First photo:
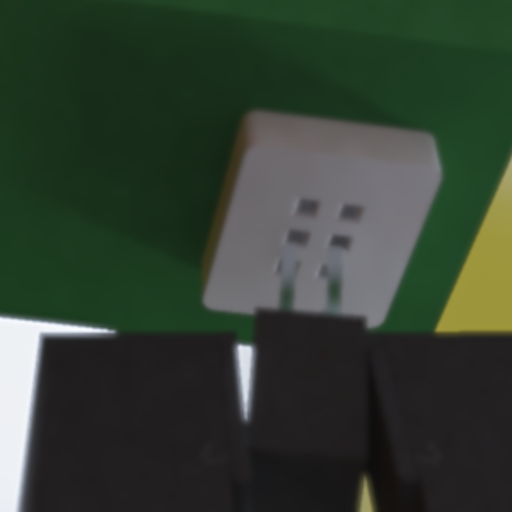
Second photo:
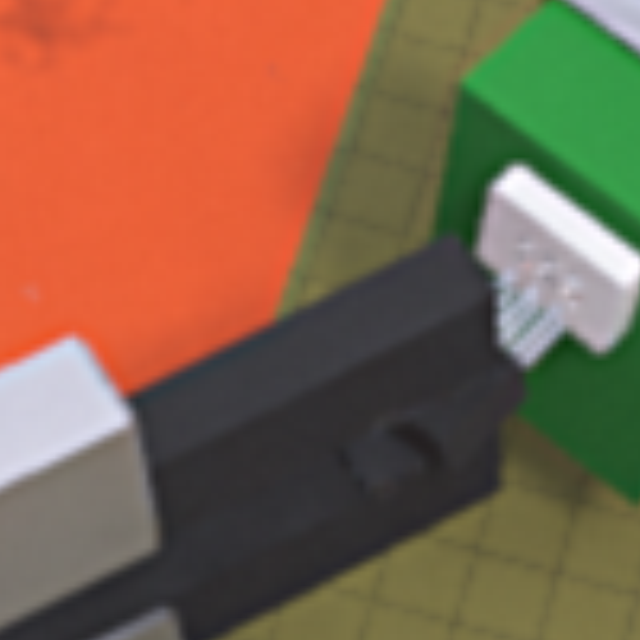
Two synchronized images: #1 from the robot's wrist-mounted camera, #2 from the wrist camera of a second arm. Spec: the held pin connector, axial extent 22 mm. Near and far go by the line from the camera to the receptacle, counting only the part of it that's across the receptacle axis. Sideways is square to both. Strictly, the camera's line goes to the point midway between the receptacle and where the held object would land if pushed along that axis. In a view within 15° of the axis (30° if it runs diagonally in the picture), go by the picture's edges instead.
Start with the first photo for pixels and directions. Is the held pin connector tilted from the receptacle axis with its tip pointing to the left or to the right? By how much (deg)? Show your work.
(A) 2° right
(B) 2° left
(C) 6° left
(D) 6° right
Tip at (309, 281)
20 mm back along its center line: (301, 491)
If it were straight, that would be at (334, 499)
The difference has a component of 31.8 px to the left
At about 14.66 px/mm, that's 31.8 / 14.66 = 2.2 mm
Its rear end leans asin(2.2 / 20) = 6° that way, so its tip points to the right
=> D

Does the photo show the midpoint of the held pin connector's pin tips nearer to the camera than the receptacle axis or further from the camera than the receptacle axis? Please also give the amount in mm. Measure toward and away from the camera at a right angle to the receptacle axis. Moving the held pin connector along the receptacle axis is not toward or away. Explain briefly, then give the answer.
The first photo: tip at (309, 281), receptacle at (317, 241)
The second photo: tip at (537, 298), receptacle at (548, 270)
Let g be the gap along the axis, d the offset away from the first photo's camera, and s the offset to the right in the first photo
s ≈ -1.0 mm
In the first photo it looks 3.0 mm out along the axis: 0.73 g + 0.69 d = 3.0
In the second photo it looks 3.0 mm out along the axis: 0.88 g - 0.26 d - 0.39 s = 3.0
Solving: g = 3.2 mm, d = 0.9 mm
=> 0.9 mm further

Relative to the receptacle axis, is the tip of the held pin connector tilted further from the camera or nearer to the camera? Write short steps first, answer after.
If it were straight, the held pin connector would be seen about 48° from end-on
It's seen about 45° from end-on
Its rear end leans 48 - 45 = 3° nearer to the camera, so its tip points further from the camera
=> Further

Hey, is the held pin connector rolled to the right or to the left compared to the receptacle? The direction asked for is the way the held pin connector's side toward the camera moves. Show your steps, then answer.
Across its tip, its midline runs from (280, 279) to (338, 283)
Matched to the receptacle, that would run from (281, 275) to (338, 287)
So it's rolled about 10° to the left
=> Left
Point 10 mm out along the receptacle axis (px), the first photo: (329, 338)
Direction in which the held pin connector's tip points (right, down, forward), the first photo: [0.13, -0.60, 0.79]
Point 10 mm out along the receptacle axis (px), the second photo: (491, 327)
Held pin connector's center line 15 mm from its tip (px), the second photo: (447, 391)
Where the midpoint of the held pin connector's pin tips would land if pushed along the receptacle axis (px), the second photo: (556, 280)
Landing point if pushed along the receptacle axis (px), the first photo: (306, 250)
